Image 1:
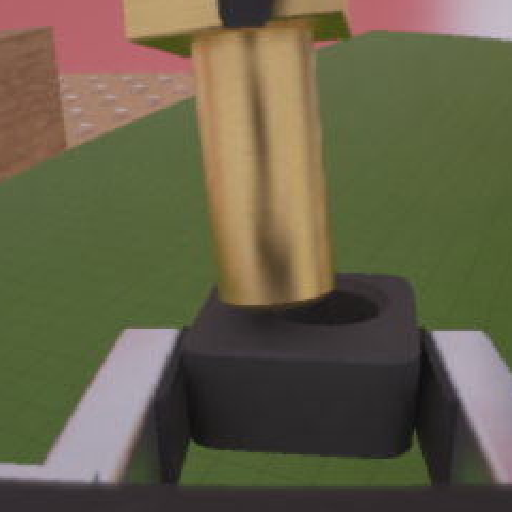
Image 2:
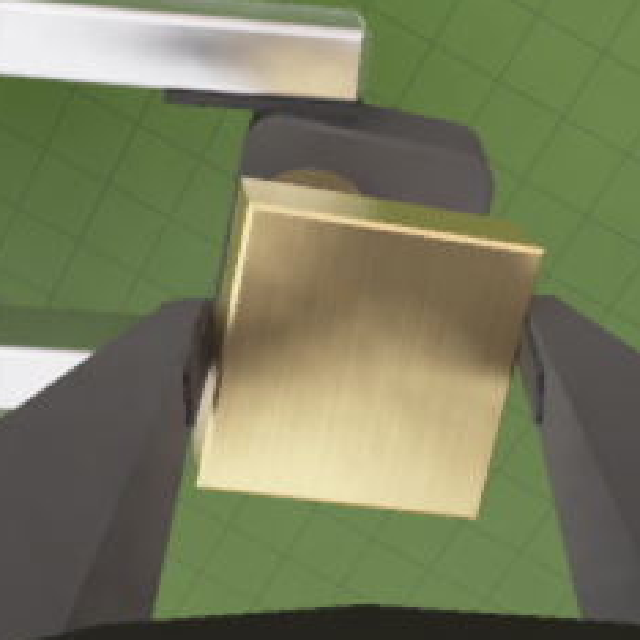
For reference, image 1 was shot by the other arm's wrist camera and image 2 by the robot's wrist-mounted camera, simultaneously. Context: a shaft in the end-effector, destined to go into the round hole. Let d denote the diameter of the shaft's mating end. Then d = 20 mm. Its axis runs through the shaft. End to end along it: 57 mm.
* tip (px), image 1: [278, 298]
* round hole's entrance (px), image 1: [325, 299]
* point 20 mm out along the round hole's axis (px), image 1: [327, 195]
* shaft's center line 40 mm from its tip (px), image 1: [253, 63]
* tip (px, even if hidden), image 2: [306, 230]
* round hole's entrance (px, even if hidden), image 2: [369, 278]
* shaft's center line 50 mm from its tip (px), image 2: [359, 346]
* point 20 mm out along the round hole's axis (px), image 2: [370, 332]
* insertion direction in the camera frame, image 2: [0.02, -0.35, 0.94]
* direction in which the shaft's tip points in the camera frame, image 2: [-0.14, -0.26, 0.95]
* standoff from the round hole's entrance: 4.4 mm
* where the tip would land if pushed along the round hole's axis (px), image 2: [307, 220]
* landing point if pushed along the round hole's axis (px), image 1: [278, 322]

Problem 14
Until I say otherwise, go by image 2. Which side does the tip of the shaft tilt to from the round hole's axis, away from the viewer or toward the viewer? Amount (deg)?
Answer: away, 5 degrees

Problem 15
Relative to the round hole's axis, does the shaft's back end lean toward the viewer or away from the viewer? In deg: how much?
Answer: toward, 5 degrees

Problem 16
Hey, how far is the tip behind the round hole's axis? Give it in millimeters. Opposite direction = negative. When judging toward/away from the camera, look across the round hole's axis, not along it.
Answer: -9.2

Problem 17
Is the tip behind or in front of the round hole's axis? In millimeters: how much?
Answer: in front, 9.2 mm

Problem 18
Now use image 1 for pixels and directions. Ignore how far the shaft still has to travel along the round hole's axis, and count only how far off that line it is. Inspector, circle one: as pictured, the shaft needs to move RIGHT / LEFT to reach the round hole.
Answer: Right
